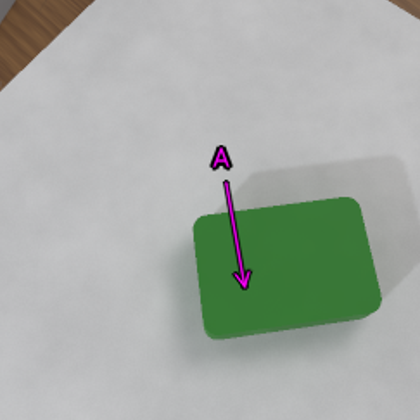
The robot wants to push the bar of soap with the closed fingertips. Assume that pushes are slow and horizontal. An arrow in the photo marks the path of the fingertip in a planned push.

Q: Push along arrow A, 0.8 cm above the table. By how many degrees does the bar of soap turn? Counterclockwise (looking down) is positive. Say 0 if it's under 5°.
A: 36
